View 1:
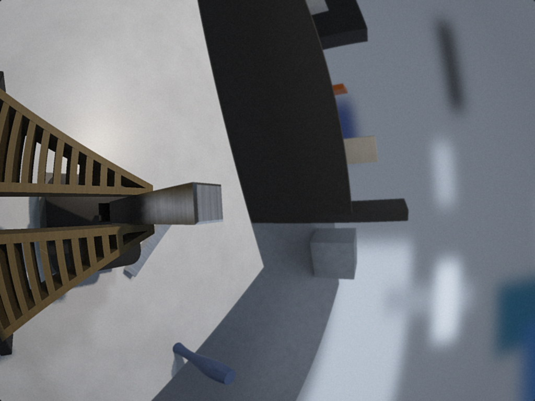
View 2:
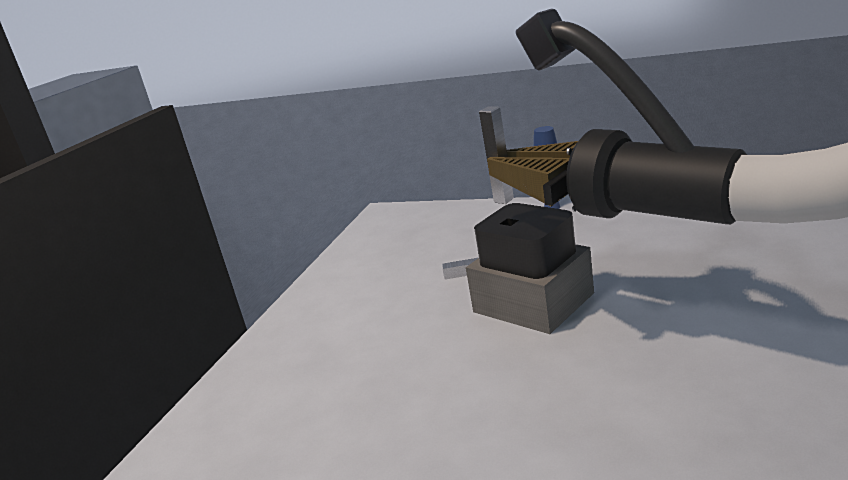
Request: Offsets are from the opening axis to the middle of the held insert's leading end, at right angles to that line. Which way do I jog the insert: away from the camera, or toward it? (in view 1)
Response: toward
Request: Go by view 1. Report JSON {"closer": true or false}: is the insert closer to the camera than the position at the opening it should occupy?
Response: {"closer": false}
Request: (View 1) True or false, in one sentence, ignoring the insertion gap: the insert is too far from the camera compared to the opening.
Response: True, it is too far from the camera.
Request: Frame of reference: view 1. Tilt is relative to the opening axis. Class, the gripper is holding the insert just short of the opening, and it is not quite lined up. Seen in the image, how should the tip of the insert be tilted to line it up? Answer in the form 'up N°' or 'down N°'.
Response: up 2°
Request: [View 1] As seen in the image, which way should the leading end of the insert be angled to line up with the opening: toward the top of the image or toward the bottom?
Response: top
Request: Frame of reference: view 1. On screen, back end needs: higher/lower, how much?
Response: Lower, 2°
